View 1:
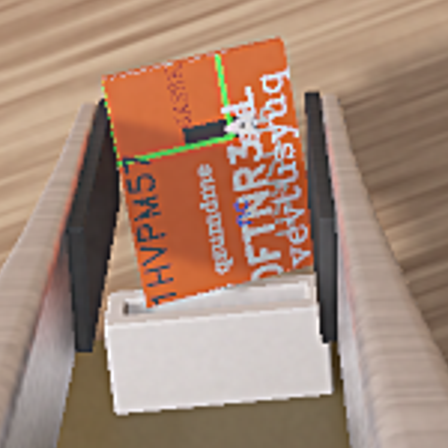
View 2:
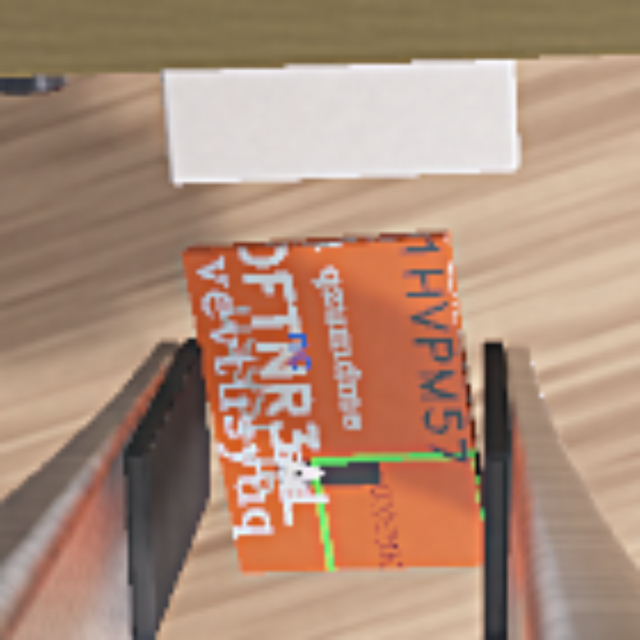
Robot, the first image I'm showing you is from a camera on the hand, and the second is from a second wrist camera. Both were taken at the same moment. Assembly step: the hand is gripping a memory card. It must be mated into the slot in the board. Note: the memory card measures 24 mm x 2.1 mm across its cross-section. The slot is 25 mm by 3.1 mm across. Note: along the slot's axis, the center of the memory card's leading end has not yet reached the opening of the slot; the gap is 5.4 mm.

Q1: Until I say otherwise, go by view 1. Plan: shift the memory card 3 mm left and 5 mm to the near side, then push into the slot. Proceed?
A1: No. That move goes the wrong way. Swing the memory card's rear end 4° right and 4° to the near side, pivoting on its leading end. Turn it 11° clockwise, as seen from its rear end. Shift the memory card 3 mm left and 5 mm to the far side. Then guide it straight in.
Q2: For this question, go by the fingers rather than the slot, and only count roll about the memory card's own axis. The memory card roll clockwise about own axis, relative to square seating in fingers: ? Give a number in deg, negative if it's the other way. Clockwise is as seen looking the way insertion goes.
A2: -11
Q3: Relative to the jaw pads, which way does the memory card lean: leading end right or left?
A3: Right
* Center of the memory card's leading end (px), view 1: (233, 282)
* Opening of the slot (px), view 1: (215, 298)
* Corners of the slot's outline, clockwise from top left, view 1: (127, 300), (304, 284), (305, 297), (125, 313)
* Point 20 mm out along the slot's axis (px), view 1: (202, 169)
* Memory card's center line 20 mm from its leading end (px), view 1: (208, 144)
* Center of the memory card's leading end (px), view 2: (314, 241)
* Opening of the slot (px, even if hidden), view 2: (348, 169)
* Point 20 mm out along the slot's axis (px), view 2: (362, 382)
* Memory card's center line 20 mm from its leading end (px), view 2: (347, 448)
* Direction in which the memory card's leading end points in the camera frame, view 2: [-0.10, -0.93, -0.36]
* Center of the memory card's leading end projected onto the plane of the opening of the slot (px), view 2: (310, 180)
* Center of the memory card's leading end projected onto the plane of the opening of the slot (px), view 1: (237, 317)
